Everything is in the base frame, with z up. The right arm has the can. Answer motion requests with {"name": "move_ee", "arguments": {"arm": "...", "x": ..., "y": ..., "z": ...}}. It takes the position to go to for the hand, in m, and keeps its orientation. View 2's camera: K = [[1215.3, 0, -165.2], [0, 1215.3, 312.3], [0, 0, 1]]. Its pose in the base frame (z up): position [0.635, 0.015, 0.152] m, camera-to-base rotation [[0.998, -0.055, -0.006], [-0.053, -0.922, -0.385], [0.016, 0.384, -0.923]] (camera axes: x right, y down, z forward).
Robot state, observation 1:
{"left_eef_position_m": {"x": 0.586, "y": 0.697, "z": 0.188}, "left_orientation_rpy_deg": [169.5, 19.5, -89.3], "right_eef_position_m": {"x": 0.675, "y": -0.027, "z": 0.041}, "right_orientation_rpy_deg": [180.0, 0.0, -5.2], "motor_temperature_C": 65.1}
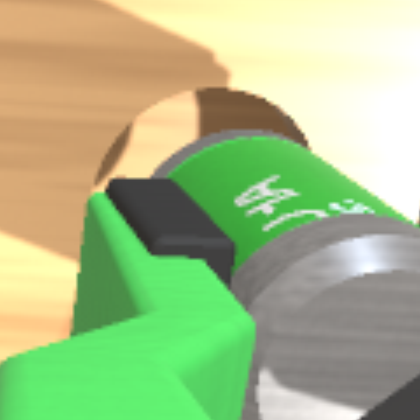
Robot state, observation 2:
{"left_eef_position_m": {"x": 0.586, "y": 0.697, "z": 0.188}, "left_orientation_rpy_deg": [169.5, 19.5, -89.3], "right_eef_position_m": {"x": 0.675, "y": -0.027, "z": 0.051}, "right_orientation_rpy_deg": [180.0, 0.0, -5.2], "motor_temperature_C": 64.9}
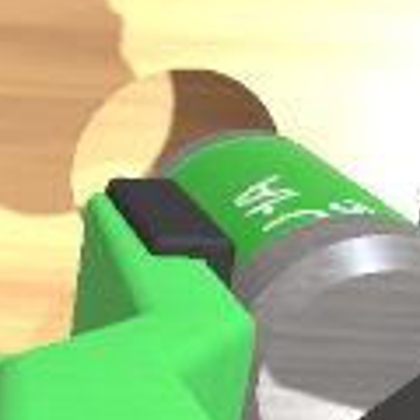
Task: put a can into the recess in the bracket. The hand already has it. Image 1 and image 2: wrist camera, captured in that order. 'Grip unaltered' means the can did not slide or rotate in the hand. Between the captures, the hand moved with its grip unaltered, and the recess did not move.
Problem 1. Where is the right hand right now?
{"x": 0.675, "y": -0.027, "z": 0.051}
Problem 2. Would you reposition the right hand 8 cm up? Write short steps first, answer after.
Now at {"x": 0.675, "y": -0.027, "z": 0.051}
Move by {"x": 0.000, "y": 0.000, "z": 0.080}
x: 0.675 + 0.000 = 0.675
y: -0.027 + 0.000 = -0.027
z: 0.051 + 0.080 = 0.131
=> {"name": "move_ee", "arguments": {"arm": "right", "x": 0.675, "y": -0.027, "z": 0.131}}
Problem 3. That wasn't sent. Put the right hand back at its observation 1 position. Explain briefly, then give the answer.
Now at {"x": 0.675, "y": -0.027, "z": 0.051}
Move by {"x": 0.000, "y": 0.000, "z": -0.010}
x: 0.675 + 0.000 = 0.675
y: -0.027 + 0.000 = -0.027
z: 0.051 - 0.010 = 0.041
=> {"name": "move_ee", "arguments": {"arm": "right", "x": 0.675, "y": -0.027, "z": 0.041}}
